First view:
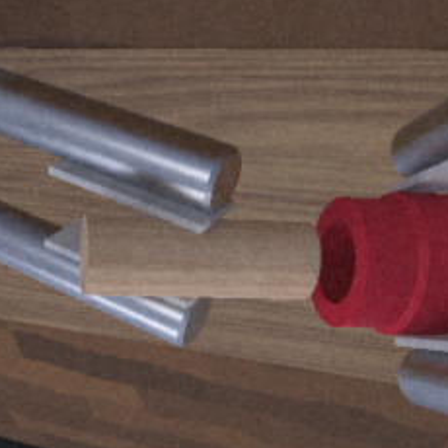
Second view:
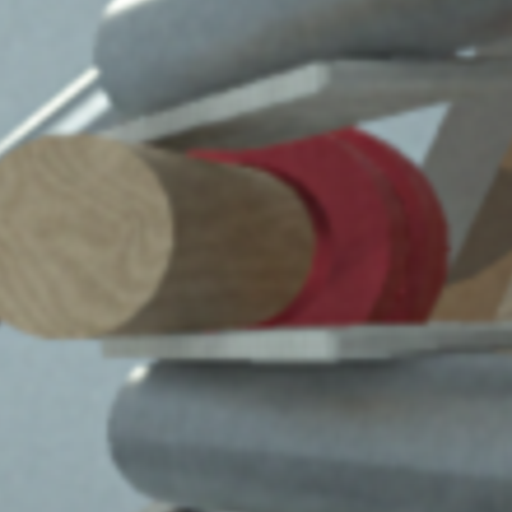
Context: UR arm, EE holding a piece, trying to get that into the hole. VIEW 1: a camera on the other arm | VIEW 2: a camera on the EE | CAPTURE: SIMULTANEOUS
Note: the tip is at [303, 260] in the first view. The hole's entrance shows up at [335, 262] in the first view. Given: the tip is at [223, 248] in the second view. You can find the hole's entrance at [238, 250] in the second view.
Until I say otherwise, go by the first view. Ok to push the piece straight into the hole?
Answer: Yes. It's lined up and straight, so push it straight in.
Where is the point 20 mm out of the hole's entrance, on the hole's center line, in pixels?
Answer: [242, 260]
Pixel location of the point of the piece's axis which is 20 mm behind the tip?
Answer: [210, 258]
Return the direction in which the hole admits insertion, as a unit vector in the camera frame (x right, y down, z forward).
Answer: [0.99, 0.01, 0.15]
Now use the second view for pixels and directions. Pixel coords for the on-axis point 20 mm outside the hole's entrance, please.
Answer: [181, 245]
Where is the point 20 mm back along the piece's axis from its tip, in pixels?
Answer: [162, 244]
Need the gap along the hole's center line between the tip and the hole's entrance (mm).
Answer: 7 mm
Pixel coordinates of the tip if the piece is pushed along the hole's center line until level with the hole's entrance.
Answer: [242, 250]
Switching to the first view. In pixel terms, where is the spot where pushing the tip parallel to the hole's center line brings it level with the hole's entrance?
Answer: [335, 261]
